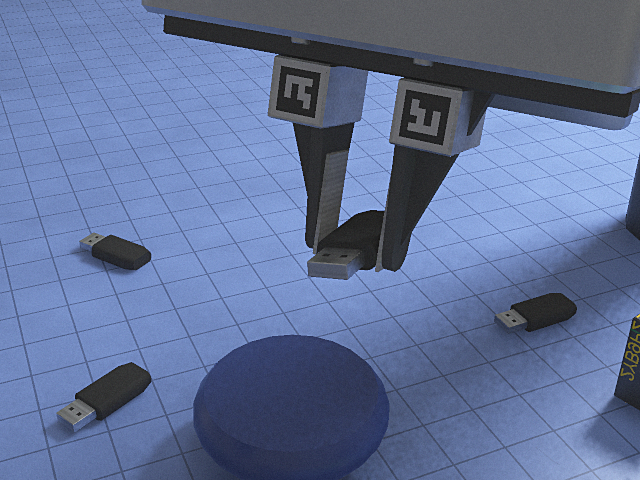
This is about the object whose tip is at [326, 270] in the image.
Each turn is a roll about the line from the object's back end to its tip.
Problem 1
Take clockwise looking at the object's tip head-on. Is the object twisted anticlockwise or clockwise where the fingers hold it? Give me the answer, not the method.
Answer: anticlockwise
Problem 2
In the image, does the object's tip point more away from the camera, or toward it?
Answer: toward
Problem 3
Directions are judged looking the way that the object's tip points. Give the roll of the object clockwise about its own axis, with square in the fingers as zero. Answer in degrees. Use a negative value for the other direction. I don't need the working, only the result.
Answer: +11
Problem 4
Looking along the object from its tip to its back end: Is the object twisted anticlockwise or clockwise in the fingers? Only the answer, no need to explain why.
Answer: anticlockwise
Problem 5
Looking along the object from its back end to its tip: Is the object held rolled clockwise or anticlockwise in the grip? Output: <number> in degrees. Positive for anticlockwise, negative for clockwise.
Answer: -11
